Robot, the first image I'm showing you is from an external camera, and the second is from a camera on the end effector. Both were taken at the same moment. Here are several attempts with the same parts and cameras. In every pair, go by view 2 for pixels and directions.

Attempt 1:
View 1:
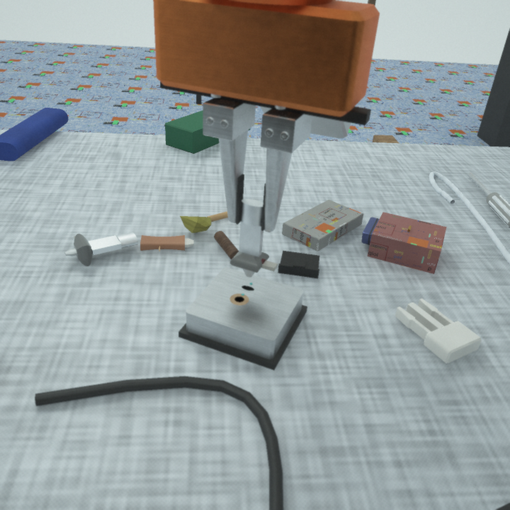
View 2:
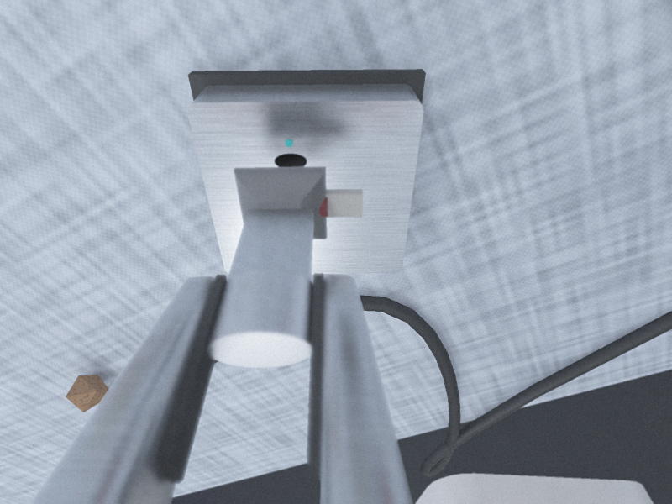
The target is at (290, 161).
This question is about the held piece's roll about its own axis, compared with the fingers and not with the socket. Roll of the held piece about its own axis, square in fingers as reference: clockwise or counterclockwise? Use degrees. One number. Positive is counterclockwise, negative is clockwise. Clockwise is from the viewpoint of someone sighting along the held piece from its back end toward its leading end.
0
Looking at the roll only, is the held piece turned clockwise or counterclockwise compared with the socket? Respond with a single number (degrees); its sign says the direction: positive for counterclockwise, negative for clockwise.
0

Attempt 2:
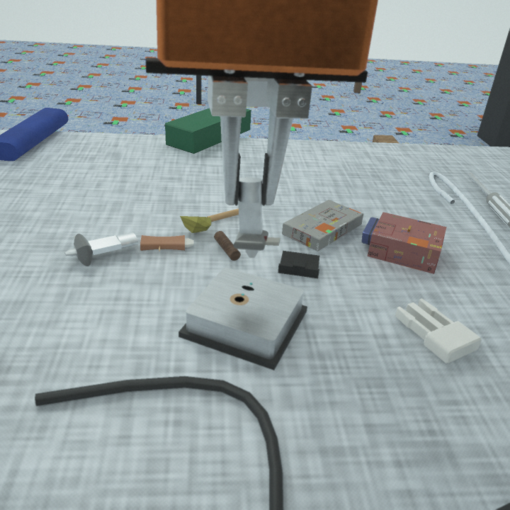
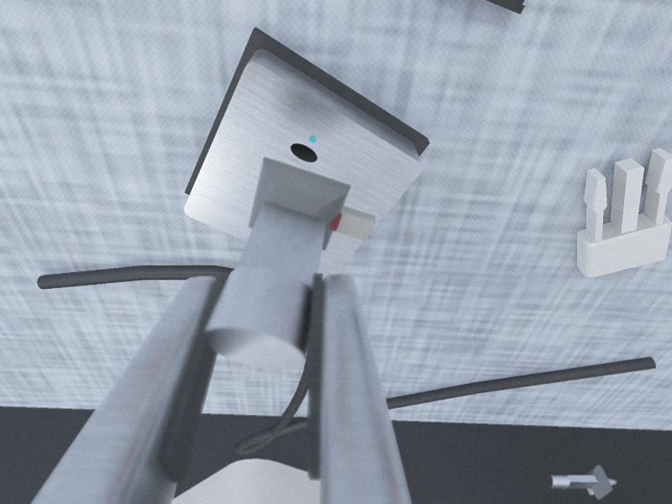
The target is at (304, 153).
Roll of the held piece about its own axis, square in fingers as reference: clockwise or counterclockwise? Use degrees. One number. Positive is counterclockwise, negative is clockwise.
-18
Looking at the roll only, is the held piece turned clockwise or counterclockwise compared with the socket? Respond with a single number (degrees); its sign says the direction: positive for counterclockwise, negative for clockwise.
14

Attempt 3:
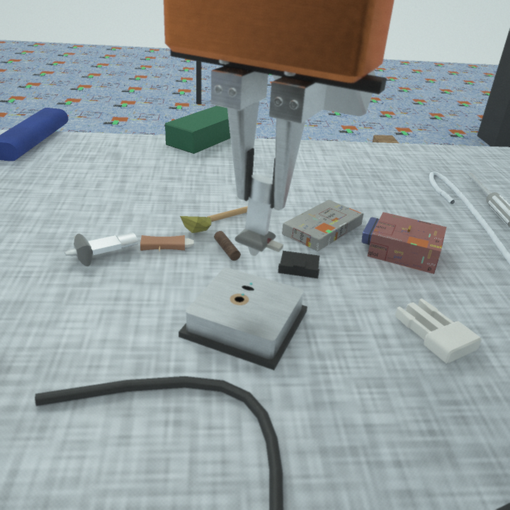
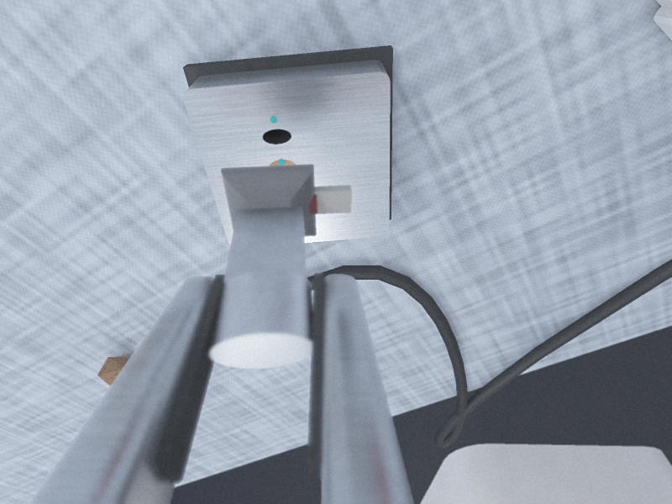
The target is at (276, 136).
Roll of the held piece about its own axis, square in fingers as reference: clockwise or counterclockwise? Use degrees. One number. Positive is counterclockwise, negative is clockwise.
0
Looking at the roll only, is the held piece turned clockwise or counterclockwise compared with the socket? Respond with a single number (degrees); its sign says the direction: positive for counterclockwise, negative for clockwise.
-4

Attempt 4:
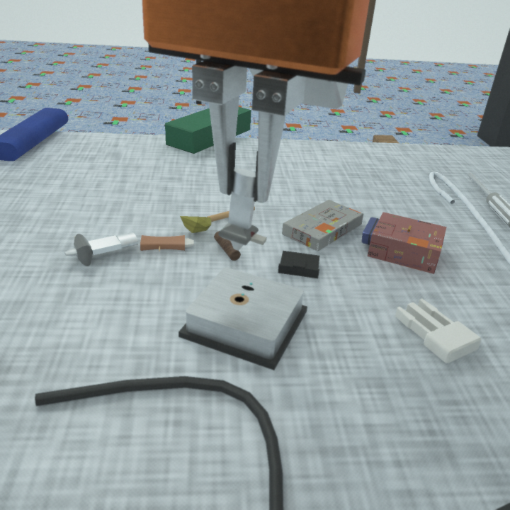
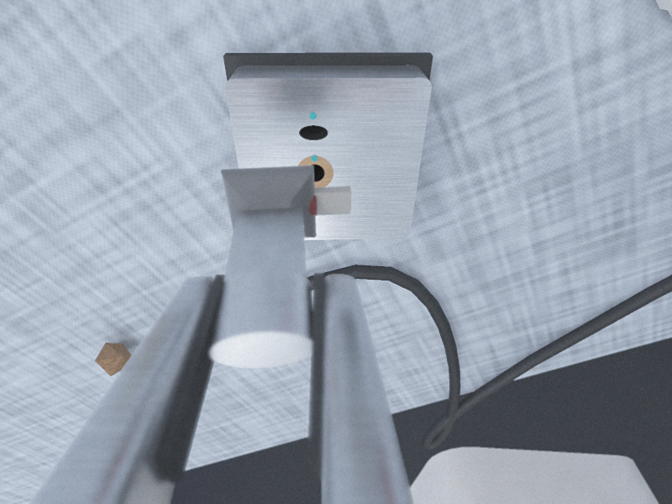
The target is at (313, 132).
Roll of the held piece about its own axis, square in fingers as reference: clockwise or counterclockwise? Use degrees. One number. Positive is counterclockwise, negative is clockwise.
0
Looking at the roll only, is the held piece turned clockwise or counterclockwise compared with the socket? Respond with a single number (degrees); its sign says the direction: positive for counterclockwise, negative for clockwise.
0
